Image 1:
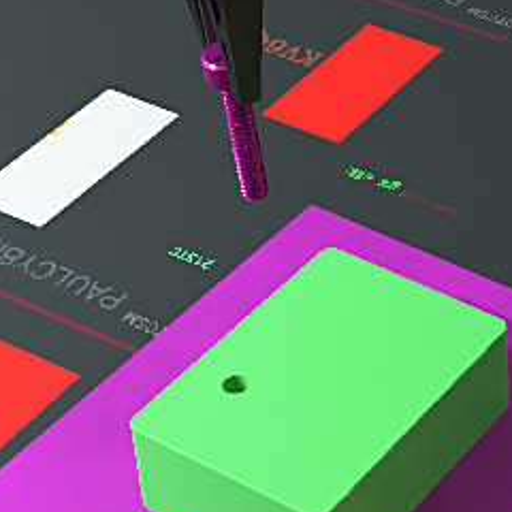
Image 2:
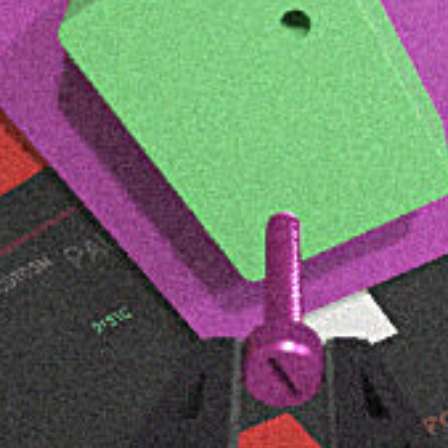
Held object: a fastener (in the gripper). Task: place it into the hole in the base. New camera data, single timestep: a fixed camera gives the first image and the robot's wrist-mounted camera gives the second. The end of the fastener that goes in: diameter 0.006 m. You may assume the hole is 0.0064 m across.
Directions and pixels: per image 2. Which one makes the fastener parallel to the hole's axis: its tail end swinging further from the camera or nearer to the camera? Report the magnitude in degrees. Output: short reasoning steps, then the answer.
If it were straight, the fastener would be seen about 36° from end-on
It's seen about 31° from end-on
Its tail end leans 36 - 31 = 5° nearer to the camera, so its tip points further from the camera
=> Further, 5 deg
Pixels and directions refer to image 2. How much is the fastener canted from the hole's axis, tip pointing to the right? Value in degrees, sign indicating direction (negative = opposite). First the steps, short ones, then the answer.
Tip at (283, 226)
30 mm back along its center line: (283, 337)
If it were straight, that would be at (281, 349)
The difference has a component of 2.0 px to the right
At about 6.97 px/mm, that's 2.0 / 6.97 = 0.3 mm
Its tail end leans asin(0.3 / 30) = 1° that way, so its tip points to the left
=> -1
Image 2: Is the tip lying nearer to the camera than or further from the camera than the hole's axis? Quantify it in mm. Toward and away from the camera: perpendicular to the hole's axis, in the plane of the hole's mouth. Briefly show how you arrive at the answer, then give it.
Image 2: tip at (283, 226), hole at (295, 24)
Image 1: tip at (256, 193), hole at (235, 384)
Let g be the gap along the axis, d the offset away from image 2's camera, and s the offset to the right in image 2
s ≈ -1.8 mm
In image 2 it looks 31.4 mm out along the axis: 0.41 g + 0.91 d + 0.01 s = 31.4
In image 1 it looks 41.3 mm out along the axis: 0.73 g + 0.18 d + 0.66 s = 41.3
Solving: g = 55.9 mm, d = 9.3 mm
=> Further, 9.3 mm
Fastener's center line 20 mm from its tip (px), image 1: (241, 122)
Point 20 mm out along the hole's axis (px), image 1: (228, 321)
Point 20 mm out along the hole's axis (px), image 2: (295, 72)
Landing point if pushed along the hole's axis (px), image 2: (285, 67)
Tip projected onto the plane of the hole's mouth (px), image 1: (274, 377)
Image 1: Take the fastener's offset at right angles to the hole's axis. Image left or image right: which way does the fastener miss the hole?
Image right
